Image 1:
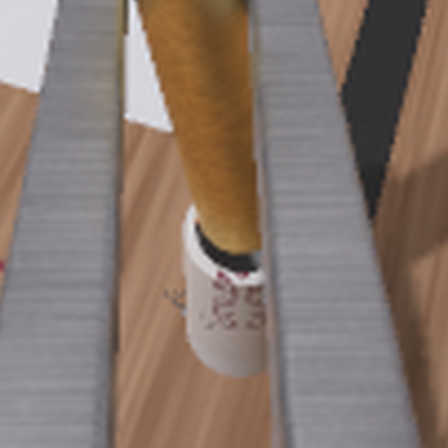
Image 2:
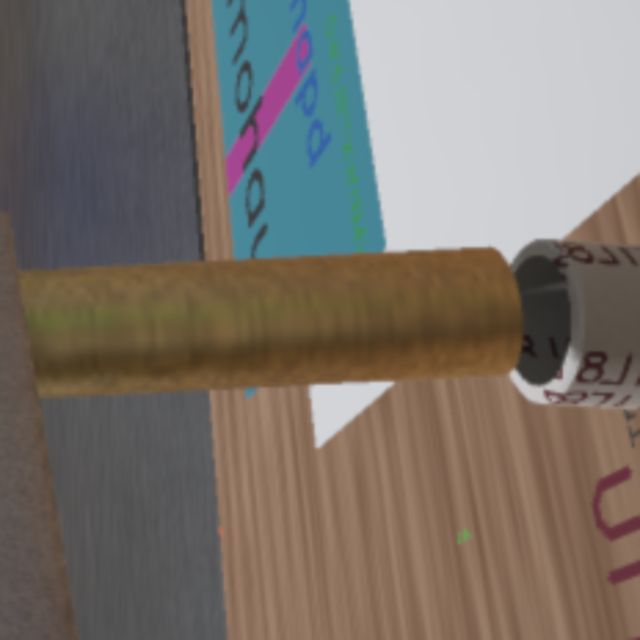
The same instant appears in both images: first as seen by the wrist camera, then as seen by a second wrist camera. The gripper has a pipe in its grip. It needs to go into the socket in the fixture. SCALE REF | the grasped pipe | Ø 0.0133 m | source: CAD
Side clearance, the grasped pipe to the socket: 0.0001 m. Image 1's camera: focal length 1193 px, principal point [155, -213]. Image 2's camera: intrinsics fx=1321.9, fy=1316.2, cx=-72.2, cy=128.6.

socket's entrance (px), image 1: [241, 229]
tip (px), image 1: [242, 209]
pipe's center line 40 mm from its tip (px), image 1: [204, 49]
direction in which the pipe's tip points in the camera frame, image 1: [0.17, 0.73, 0.66]
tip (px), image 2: [495, 310]
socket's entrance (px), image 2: [536, 320]
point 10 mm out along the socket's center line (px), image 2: [441, 314]
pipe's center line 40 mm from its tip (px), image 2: [106, 330]
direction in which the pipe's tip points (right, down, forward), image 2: [1.00, -0.05, -0.02]
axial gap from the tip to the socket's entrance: 4 mm
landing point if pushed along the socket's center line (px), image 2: [534, 313]
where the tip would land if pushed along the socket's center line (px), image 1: [242, 224]
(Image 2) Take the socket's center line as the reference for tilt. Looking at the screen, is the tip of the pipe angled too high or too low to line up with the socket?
Too high
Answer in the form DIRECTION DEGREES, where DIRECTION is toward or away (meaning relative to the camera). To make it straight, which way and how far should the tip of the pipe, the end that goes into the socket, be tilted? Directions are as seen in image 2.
away 4.7
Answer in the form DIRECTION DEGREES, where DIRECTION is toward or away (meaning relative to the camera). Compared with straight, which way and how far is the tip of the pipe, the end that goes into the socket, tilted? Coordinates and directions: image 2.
toward 4.7
